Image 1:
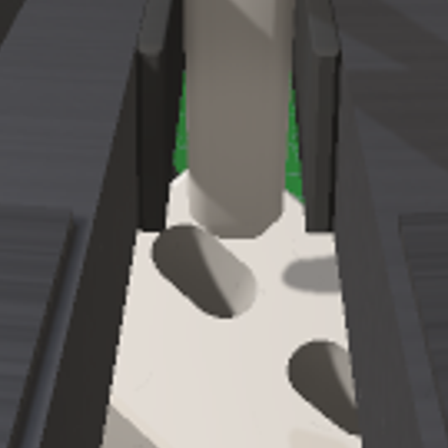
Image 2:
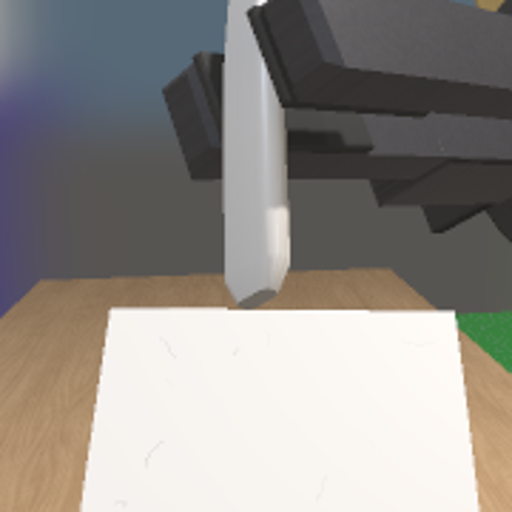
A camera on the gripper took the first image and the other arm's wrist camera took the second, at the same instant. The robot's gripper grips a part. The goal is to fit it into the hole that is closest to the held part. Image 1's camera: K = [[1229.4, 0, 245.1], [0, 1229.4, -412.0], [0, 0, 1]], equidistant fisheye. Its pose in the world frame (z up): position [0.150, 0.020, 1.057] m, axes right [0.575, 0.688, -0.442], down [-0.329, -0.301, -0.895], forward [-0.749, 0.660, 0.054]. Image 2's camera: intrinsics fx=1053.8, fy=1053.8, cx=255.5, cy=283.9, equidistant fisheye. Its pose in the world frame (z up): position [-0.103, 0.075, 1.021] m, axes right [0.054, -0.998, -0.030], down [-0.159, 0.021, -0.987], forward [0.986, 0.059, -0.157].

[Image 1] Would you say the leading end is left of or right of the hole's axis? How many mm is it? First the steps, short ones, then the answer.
Leading end at (235, 229), hole at (204, 270)
Gap along the axis ≈ 12.4 mm
Pushed straight in, it lands at (217, 269)
Its miss has a component of 11.4 px right
Scale that way ≈ 8.08 px/mm
Offset = 11.4 / 8.08 = 1.4 mm
Final answer: Right, 1.4 mm
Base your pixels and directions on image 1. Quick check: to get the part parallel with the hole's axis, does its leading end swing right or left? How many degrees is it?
Left, 13°
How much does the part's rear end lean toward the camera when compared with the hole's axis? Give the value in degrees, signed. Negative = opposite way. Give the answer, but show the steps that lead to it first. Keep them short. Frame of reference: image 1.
Leading end at (235, 229)
30 mm back along its center line: (238, 52)
If it were straight, that would be at (291, 102)
The difference has a component of 32.6 px away from the camera
At about 8.24 px/mm, that's 32.6 / 8.24 = 4.0 mm
Its rear end leans asin(4.0 / 30) = 8° that way, so its leading end points toward the camera
Final answer: -8
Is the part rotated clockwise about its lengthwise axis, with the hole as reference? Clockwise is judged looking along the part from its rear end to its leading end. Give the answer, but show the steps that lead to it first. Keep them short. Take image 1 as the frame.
Across its leading end, its midline runs from (207, 228) to (263, 229)
Matched to the hole, that would run from (214, 215) to (256, 243)
So it's rolled about 40° counterclockwise
Final answer: No
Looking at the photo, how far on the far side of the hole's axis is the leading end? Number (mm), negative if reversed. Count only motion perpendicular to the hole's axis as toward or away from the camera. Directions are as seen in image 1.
+0.9
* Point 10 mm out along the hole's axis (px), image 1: (218, 238)
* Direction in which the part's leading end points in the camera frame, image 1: [-0.01, 0.92, 0.39]
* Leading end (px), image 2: (257, 299)
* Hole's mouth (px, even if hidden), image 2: (266, 371)
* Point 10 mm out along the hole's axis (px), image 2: (267, 308)
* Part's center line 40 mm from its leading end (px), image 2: (252, 58)
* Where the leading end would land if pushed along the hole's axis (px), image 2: (254, 376)
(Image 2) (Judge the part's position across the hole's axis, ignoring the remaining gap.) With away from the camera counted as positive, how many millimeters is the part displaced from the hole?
1.0 mm
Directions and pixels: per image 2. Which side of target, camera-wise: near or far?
Far.
